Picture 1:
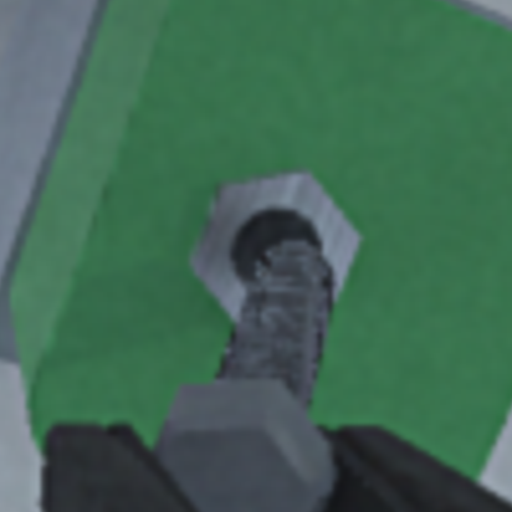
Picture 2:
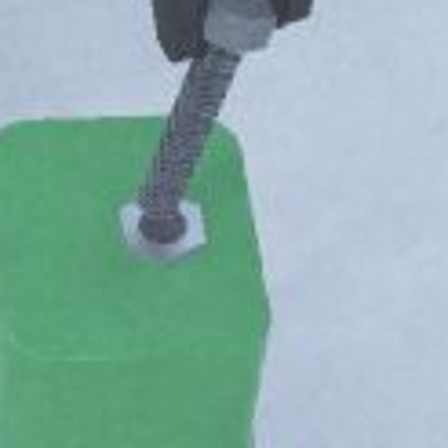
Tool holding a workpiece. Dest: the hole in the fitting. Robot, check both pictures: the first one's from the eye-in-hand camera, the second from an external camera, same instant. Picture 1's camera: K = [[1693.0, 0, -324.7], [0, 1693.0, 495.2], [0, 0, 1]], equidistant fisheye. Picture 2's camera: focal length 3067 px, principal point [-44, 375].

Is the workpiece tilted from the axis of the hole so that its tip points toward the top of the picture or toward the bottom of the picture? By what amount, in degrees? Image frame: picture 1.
5° up
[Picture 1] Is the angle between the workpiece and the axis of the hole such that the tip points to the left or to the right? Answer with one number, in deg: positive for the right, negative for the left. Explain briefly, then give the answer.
Tip at [295, 281]
50 mm back along its center line: [240, 463]
If it were straight, that would be at [407, 436]
The difference has a component of 155.2 px to the left
At about 10.69 px/mm, that's 155.2 / 10.69 = 14.5 mm
Its rear end leans asin(14.5 / 50) = 17° that way, so its tip points to the right
=> 17
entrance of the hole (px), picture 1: [277, 253]
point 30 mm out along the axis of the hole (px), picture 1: [333, 329]
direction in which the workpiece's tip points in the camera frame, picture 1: [0.42, -0.44, 0.80]
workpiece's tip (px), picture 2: [155, 206]
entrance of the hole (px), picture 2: [163, 225]
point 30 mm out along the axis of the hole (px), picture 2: [174, 134]
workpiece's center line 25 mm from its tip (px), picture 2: [191, 119]
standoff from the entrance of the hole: 4.9 mm
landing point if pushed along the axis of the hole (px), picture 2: [153, 220]
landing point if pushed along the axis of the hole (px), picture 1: [287, 270]
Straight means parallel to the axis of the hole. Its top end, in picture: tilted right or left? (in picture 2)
right
